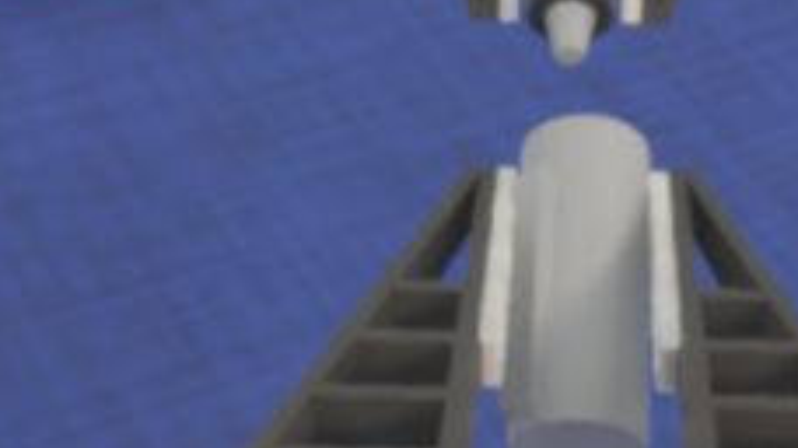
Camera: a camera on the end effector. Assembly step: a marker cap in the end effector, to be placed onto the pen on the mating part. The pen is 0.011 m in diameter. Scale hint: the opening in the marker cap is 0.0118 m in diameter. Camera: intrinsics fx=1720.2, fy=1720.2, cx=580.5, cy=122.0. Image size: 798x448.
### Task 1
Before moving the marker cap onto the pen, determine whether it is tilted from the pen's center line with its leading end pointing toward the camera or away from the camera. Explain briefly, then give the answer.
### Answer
Leading end at (585, 151)
30 mm back along its center line: (579, 384)
If it were straight, that would be at (582, 389)
The difference has a component of 4.9 px toward the camera
At about 4.15 px/mm, that's 4.9 / 4.15 = 1.2 mm
Its rear end leans asin(1.2 / 30) = 2° that way, so its leading end points away from the camera
Answer: Away
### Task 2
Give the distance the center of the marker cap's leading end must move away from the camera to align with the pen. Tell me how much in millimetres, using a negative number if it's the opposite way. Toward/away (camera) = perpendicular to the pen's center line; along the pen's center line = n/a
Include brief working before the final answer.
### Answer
Leading end at (585, 151), pen at (569, 55)
Gap along the axis ≈ 5.5 mm
Pushed straight on, it lands at (586, 111)
Its miss has a component of 55.6 px away from the camera
Scale that way ≈ 5.09 px/mm
Offset = 55.6 / 5.09 = 10.9 mm
Answer: -10.9
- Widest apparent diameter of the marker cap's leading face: 125 px
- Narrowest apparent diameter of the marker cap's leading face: 73 px
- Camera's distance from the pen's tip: 19.2 cm
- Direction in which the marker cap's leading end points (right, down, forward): [0.02, -0.80, 0.59]
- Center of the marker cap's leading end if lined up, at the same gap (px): (568, 96)
